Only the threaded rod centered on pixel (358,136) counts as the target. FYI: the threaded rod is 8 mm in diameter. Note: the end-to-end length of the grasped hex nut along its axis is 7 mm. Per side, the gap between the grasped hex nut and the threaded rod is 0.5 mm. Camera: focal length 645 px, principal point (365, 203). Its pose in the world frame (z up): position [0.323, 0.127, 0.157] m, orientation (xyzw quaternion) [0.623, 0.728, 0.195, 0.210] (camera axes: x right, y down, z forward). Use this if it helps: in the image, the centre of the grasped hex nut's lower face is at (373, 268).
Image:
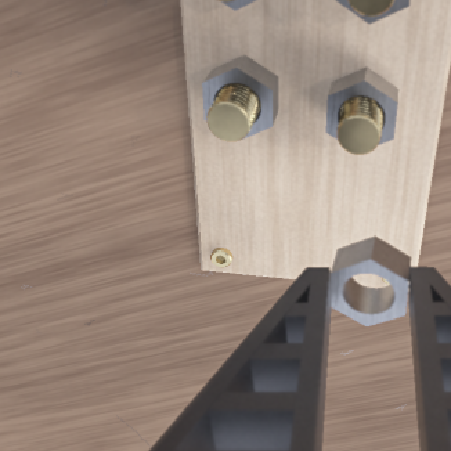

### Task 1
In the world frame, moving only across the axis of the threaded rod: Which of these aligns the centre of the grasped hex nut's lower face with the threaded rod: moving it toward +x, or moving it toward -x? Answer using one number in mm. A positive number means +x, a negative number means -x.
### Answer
-18.7

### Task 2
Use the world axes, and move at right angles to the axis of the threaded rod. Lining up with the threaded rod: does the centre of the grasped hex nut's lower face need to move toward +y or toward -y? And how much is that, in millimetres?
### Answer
-y, 6.0 mm

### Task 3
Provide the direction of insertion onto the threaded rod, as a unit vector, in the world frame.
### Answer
[0.00, 0.00, -1.00]

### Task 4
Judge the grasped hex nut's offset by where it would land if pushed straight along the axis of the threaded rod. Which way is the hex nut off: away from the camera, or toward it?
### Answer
away

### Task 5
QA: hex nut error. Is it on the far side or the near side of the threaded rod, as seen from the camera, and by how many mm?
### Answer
Far side, 18.9 mm

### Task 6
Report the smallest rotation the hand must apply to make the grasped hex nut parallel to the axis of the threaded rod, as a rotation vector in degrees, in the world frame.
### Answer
[-4, -1, 0]

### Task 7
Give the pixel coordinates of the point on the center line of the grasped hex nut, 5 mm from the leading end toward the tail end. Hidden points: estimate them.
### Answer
(369, 287)

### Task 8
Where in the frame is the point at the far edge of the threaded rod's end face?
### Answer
(356, 155)

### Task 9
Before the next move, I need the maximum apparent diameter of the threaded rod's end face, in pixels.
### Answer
44 px

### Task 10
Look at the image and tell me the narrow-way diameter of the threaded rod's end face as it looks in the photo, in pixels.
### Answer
39 px

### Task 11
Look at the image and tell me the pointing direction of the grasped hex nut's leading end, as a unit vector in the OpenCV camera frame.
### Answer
[0.13, -0.55, 0.83]

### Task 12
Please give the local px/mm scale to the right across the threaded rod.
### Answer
5.7

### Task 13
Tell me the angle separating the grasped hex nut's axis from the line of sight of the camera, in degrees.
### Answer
40°

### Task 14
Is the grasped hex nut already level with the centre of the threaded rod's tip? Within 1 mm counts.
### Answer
No

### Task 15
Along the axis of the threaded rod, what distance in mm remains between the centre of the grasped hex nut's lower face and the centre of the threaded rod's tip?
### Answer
12.4 mm

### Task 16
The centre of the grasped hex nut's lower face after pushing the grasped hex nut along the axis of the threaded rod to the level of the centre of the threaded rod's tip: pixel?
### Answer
(376, 227)

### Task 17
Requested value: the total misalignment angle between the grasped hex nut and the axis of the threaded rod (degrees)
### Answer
4°
